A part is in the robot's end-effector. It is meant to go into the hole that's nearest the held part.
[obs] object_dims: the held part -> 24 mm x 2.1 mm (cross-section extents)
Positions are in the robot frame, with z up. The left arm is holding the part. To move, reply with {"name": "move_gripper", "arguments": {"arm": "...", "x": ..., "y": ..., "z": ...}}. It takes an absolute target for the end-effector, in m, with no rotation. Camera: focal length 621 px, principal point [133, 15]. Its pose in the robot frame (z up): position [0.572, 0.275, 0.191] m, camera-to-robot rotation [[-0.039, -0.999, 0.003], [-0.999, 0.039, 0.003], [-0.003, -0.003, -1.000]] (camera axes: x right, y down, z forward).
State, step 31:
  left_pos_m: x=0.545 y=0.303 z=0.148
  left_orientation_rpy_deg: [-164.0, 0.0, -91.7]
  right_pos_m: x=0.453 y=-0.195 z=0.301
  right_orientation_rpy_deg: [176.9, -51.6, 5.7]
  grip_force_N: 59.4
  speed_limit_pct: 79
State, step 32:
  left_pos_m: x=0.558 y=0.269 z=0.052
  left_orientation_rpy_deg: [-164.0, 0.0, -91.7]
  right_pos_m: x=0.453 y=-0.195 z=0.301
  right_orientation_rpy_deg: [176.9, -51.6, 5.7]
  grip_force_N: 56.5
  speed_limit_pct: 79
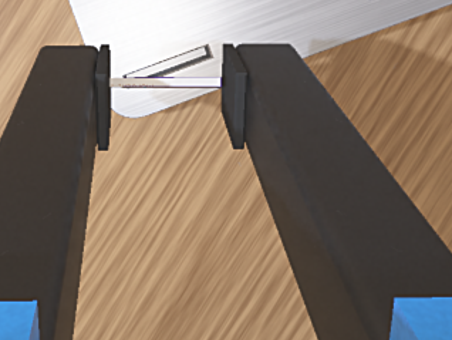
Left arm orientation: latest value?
[-164.0, 0.0, -91.7]
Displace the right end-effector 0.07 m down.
{"name": "move_gripper", "arguments": {"arm": "right", "x": 0.453, "y": -0.195, "z": 0.231}}
